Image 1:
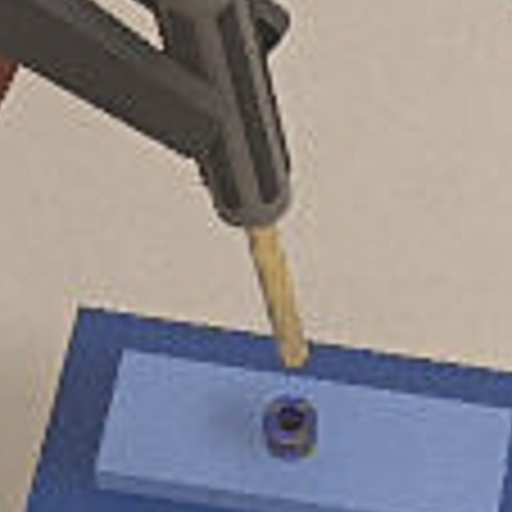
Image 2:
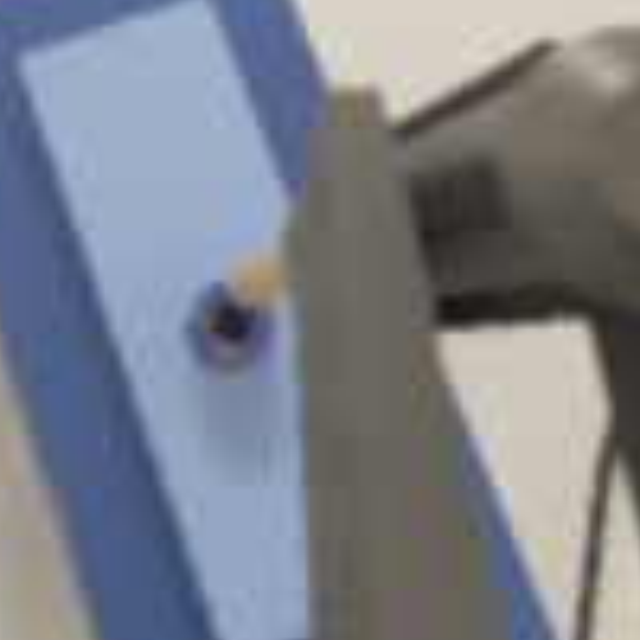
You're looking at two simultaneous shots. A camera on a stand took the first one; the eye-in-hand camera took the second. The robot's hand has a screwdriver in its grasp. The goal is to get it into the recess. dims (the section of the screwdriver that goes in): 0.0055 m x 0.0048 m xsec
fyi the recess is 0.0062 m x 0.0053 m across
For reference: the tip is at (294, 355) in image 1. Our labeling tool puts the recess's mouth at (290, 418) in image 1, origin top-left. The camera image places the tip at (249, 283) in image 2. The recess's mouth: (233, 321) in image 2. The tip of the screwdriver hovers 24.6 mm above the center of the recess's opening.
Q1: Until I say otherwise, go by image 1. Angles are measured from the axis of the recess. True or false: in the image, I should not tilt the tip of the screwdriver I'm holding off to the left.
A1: False

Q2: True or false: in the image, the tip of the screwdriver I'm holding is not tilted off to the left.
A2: True

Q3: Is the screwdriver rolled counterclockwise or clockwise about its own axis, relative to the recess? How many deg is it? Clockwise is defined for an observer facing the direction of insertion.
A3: Hard to tell from this view: somewhere between 32.0° clockwise and 2.0° counterclockwise. A closer look or another angle would help.

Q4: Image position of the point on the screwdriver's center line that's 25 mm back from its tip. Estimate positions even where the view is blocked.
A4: (276, 286)

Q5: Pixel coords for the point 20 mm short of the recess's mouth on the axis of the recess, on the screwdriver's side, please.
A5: (288, 369)

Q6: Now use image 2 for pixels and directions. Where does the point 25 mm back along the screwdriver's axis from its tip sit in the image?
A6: (292, 270)

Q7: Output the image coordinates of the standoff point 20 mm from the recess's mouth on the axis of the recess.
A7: (251, 297)

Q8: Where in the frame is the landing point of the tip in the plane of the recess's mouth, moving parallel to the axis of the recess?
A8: (226, 314)

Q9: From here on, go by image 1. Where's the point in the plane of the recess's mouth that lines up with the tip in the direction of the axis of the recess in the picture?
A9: (296, 417)

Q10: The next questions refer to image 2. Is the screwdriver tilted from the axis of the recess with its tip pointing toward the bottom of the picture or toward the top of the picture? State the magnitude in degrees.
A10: 5.7° up
